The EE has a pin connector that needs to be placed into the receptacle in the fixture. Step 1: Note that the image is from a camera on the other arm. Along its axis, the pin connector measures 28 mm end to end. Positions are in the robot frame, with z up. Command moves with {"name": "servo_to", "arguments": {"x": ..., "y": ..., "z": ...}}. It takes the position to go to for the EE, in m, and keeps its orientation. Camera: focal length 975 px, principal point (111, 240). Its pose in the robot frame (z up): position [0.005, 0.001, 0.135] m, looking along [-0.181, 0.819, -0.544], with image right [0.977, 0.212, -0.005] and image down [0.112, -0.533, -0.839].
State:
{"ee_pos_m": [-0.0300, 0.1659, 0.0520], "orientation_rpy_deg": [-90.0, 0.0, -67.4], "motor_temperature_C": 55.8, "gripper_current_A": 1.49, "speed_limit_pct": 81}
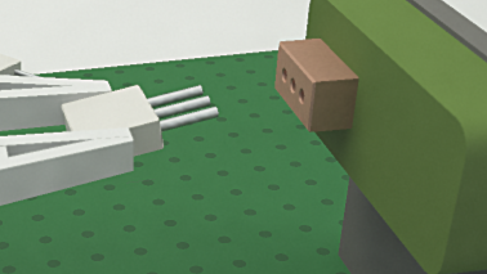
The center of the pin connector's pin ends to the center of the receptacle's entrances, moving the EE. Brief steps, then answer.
Now at [-0.0300, 0.1659, 0.0520]
Move by [0.0155, 0.0087, 0.0008]
x: -0.0300 + 0.0155 = -0.0145
y: 0.1659 + 0.0087 = 0.1746
z: 0.0520 + 0.0008 = 0.0528
Answer: {"name": "servo_to", "arguments": {"x": -0.0145, "y": 0.1746, "z": 0.0528}}
